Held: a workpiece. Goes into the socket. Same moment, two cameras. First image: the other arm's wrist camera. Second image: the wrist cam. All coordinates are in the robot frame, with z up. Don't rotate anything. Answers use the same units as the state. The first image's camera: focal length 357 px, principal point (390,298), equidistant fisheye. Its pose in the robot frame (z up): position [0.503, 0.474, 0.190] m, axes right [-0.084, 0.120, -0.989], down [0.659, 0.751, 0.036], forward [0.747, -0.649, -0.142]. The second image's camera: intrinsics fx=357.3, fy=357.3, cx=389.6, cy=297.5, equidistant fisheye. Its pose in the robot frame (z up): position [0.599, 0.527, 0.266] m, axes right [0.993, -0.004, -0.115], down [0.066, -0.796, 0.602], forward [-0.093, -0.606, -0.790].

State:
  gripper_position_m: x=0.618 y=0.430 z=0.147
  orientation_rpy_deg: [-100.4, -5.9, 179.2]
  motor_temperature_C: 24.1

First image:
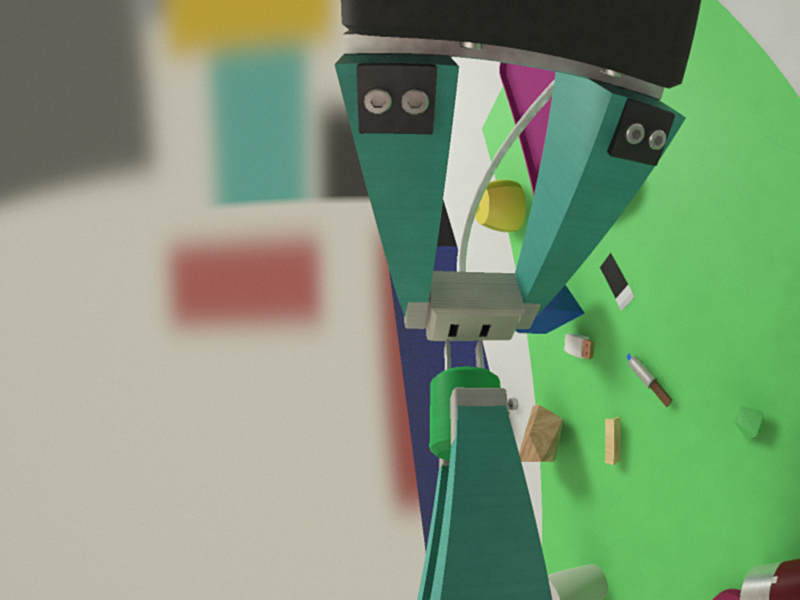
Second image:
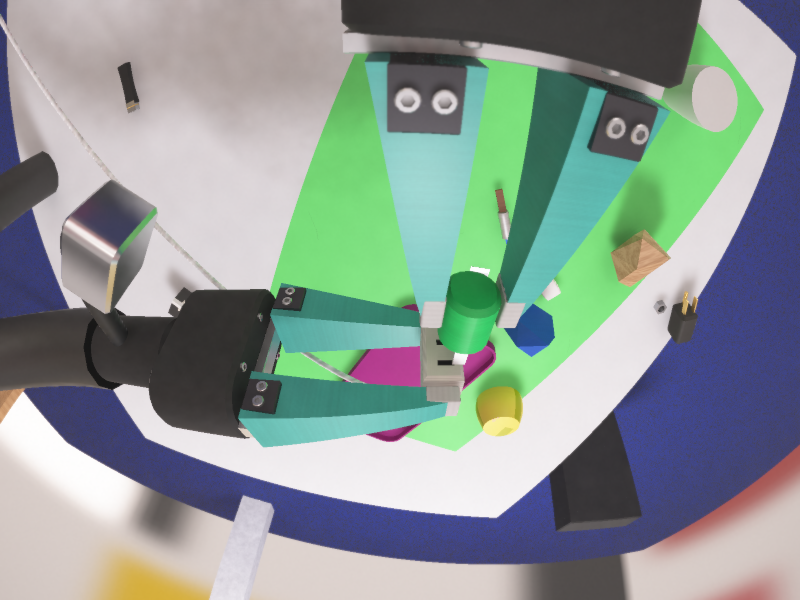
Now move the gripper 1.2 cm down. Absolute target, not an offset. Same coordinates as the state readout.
x=0.618 y=0.430 z=0.135
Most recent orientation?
[-100.4, -5.9, 179.2]
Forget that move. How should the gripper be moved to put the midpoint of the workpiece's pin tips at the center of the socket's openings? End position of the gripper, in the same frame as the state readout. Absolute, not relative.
x=0.612 y=0.428 z=0.145
